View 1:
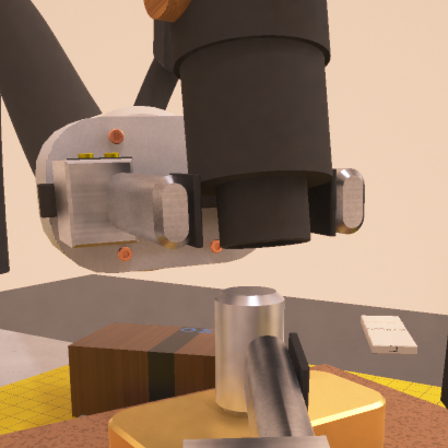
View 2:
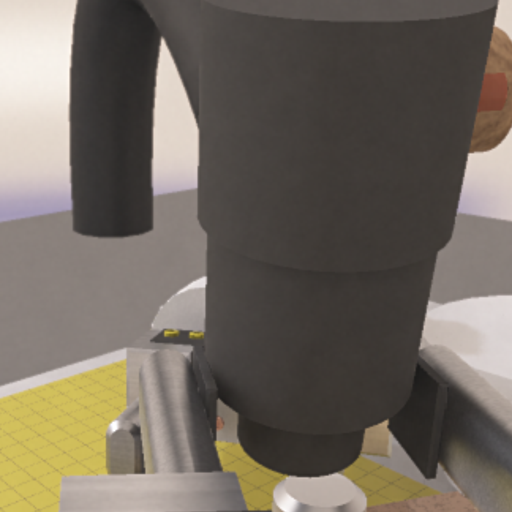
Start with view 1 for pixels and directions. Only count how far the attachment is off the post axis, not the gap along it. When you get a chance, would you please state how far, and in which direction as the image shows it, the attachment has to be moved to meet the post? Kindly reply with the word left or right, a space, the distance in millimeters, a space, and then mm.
left 3.9 mm

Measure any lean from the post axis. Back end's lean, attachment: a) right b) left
b

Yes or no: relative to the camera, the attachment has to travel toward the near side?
Yes

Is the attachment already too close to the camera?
No

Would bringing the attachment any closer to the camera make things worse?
No

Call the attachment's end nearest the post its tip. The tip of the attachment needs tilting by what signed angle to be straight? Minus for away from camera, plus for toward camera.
-11°

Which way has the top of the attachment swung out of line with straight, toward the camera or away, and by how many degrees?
Away from the camera, 11°
